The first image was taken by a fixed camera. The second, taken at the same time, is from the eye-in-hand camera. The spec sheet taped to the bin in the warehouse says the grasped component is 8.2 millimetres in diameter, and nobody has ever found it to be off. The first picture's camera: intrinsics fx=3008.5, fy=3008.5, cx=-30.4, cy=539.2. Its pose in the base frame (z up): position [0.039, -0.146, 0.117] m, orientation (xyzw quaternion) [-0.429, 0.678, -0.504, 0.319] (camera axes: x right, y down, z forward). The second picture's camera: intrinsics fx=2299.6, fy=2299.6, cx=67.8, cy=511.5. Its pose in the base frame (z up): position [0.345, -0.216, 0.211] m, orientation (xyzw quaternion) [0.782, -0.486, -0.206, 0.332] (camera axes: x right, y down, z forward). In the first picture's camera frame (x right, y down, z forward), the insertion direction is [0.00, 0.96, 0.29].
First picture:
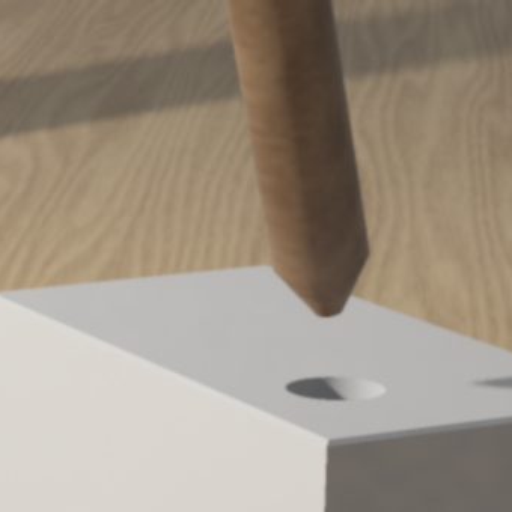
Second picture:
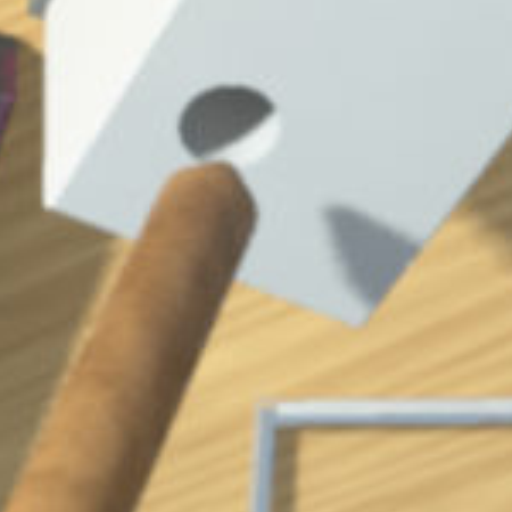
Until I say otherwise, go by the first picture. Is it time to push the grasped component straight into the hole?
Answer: No. Swing the grasped component's back end 10° right and 15° away from the camera, pivoting on its leading end. Shift the grasped component 0.7 mm right. Then push it straight in.
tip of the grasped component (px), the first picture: (329, 310)
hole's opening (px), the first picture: (335, 388)
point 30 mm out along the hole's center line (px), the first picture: (348, 29)
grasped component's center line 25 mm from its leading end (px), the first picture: (284, 32)
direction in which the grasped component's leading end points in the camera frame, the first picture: [0.20, 0.85, 0.49]
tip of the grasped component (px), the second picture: (224, 173)
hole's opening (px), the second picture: (229, 126)
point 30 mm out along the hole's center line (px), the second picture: (248, 373)
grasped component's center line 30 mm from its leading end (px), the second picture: (115, 414)
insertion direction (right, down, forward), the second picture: [0.00, -0.72, 0.70]
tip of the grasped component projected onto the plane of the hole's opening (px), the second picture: (220, 122)
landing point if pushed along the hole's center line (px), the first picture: (326, 389)

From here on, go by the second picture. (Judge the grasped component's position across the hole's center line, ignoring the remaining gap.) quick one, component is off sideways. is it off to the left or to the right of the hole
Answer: to the left

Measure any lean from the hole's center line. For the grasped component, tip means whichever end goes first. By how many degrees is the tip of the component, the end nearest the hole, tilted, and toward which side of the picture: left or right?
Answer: 18° to the right
